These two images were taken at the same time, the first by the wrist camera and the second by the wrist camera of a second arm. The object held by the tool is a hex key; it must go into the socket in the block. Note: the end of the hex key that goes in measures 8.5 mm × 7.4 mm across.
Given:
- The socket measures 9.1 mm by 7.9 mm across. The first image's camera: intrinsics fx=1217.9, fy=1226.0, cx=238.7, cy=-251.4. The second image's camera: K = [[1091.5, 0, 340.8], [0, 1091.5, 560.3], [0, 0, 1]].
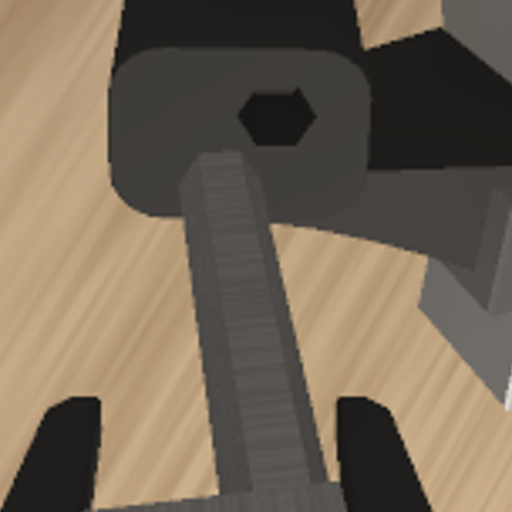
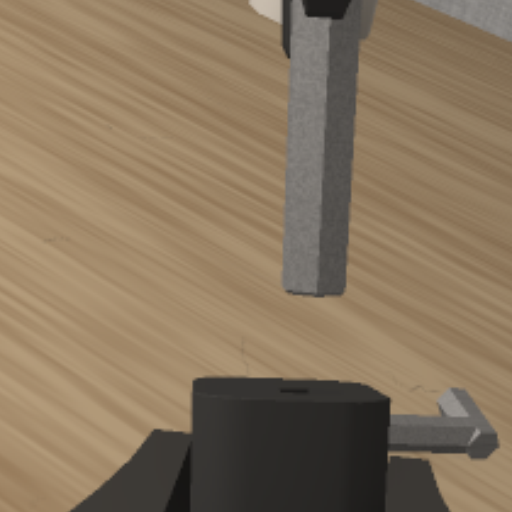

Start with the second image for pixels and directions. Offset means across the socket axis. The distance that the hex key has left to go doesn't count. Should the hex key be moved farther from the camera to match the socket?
No
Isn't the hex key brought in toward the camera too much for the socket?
No
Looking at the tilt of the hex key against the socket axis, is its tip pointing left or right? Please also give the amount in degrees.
left, 1°
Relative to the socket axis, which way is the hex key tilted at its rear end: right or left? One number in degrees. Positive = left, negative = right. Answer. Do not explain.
-1
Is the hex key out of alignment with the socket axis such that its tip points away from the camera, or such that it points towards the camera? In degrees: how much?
away, 8°
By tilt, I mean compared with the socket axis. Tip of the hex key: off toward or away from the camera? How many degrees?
Away, 8°
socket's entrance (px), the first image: (276, 116)
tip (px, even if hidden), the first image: (218, 179)
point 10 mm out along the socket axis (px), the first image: (279, 173)
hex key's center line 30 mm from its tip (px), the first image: (262, 418)
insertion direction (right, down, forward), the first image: [0.00, -0.31, 0.95]
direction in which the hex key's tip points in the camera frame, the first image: [-0.13, -0.31, 0.94]
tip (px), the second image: (312, 292)
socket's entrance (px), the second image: (312, 391)
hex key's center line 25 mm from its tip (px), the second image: (323, 69)
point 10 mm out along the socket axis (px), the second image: (315, 305)
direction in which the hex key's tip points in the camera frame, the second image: [-0.06, 0.93, 0.36]
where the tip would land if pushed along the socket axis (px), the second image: (309, 387)
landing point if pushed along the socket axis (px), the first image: (220, 113)
